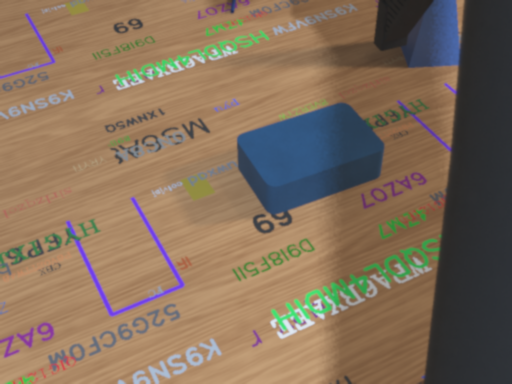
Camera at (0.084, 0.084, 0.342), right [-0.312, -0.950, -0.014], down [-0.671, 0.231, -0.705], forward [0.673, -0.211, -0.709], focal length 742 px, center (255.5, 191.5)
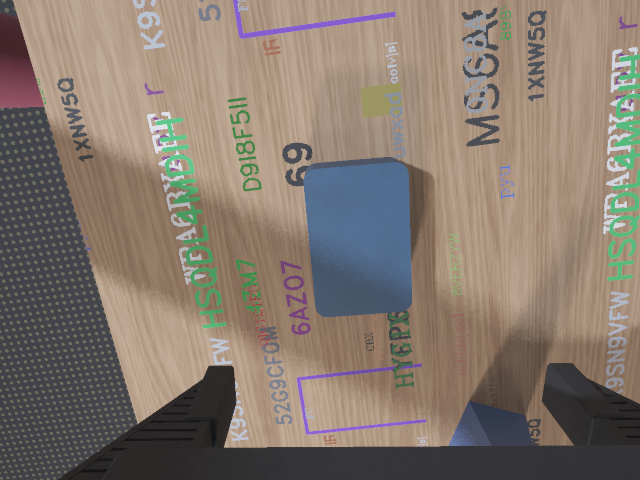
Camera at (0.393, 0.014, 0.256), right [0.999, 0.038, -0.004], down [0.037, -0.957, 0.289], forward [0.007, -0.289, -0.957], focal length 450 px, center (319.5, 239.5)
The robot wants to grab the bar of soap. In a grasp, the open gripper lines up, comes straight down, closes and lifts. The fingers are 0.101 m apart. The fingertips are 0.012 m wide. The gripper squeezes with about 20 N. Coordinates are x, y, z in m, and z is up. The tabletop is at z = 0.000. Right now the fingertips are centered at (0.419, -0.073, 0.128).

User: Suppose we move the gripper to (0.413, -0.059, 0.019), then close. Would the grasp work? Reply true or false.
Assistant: true

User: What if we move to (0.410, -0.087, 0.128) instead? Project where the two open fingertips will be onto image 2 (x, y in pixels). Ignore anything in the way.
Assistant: (209, 420) and (508, 418)

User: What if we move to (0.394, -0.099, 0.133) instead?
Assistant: (160, 455) and (461, 454)
